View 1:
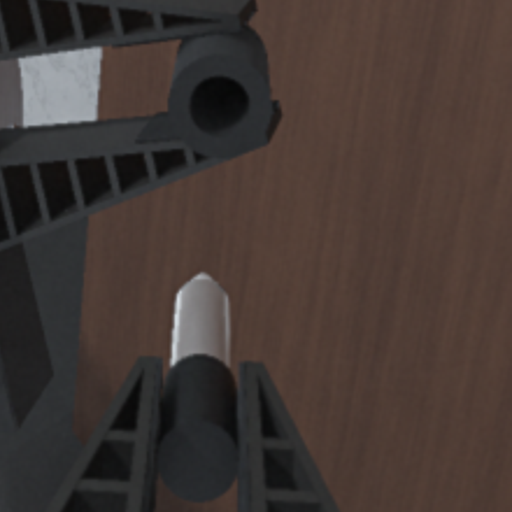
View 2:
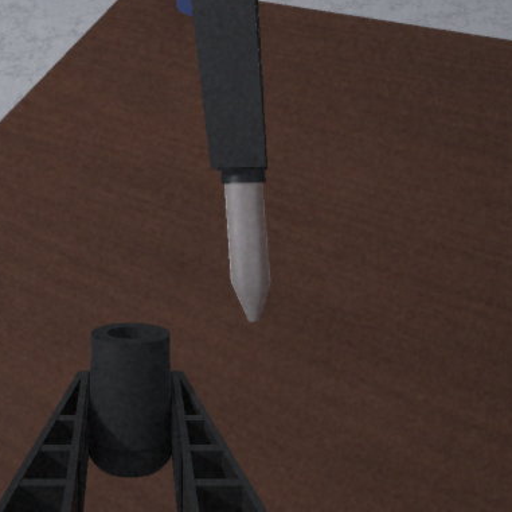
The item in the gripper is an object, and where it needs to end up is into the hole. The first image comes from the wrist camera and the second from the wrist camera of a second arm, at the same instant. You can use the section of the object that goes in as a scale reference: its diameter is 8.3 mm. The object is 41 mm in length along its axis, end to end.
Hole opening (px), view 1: (219,106)
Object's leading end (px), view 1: (203,279)
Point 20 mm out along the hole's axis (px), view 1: (217,158)
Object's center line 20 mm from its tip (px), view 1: (201,355)
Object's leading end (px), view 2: (253,321)
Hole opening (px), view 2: (130,332)
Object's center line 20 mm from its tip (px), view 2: (246,219)
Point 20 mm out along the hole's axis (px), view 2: (130,236)
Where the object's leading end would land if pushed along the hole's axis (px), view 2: (255,343)
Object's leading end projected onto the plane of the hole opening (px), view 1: (204,265)

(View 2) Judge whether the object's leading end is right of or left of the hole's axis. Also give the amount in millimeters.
27 mm right

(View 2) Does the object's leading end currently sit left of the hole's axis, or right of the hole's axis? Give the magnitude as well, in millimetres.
27 mm right

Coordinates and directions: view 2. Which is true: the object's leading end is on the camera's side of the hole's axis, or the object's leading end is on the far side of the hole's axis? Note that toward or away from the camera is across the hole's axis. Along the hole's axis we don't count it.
Camera's side

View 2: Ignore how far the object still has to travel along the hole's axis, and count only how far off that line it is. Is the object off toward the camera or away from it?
toward

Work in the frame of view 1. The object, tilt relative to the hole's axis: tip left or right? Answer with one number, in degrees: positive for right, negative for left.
-1.2
